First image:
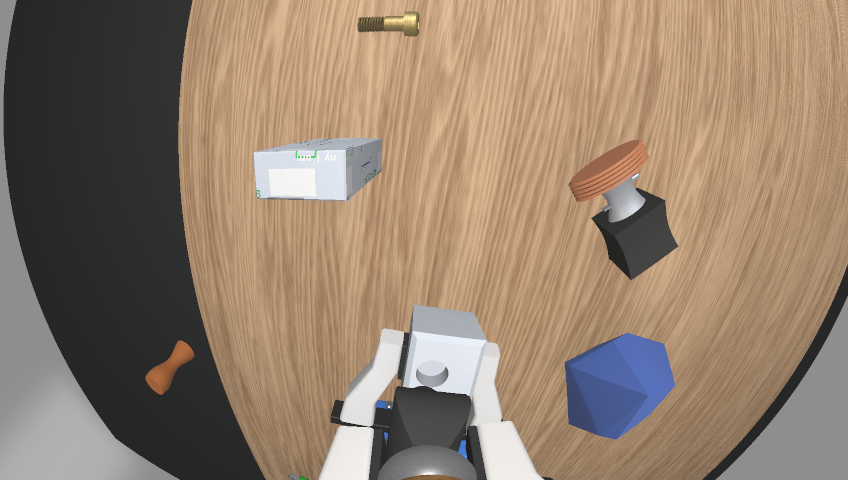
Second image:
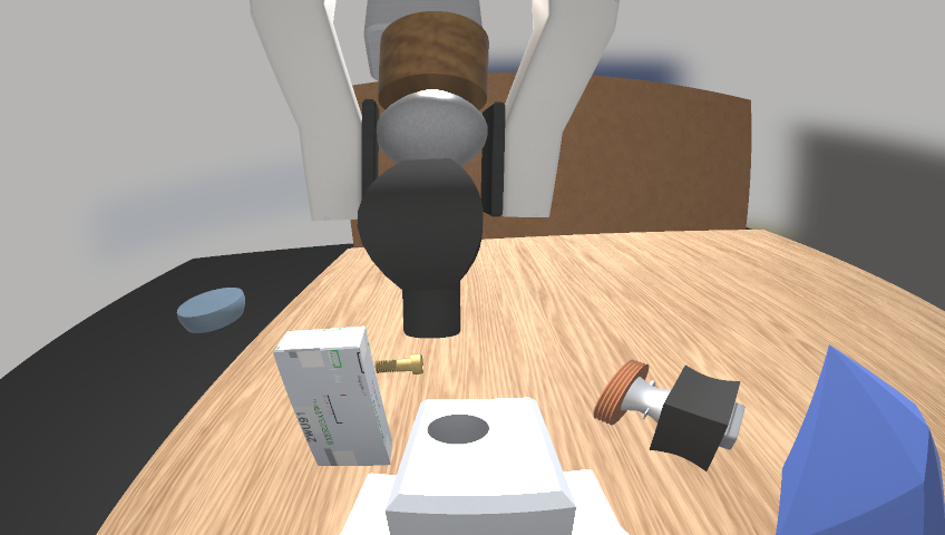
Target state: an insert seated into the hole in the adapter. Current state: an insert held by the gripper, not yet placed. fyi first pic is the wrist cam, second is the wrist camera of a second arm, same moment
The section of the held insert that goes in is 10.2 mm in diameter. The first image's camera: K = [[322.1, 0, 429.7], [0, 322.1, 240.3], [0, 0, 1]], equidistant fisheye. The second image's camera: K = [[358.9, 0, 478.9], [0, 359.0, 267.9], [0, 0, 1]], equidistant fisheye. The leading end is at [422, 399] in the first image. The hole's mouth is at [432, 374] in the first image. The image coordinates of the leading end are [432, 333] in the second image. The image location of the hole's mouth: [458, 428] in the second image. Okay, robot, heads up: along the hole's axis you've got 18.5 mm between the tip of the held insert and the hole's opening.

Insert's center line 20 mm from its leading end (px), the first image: [424, 439]
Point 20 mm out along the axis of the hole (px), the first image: [434, 407]
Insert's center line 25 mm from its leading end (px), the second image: [430, 192]
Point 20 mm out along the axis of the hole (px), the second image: [454, 326]
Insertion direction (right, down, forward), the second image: [0.02, 1.00, 0.07]
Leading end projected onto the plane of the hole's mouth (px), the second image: [437, 424]
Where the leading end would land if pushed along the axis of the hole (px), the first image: [421, 369]

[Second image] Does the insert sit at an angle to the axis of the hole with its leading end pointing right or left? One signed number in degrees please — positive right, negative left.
-0.7

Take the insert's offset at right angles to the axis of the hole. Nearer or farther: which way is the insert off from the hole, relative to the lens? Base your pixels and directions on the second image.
Farther

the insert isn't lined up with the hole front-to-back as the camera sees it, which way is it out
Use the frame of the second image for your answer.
back, away from the camera

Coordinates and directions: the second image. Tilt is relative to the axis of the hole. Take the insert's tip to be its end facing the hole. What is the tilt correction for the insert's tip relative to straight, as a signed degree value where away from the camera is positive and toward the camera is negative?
+3.8°

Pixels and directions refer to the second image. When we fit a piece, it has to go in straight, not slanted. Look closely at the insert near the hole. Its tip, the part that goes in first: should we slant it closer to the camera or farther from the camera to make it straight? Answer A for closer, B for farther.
B
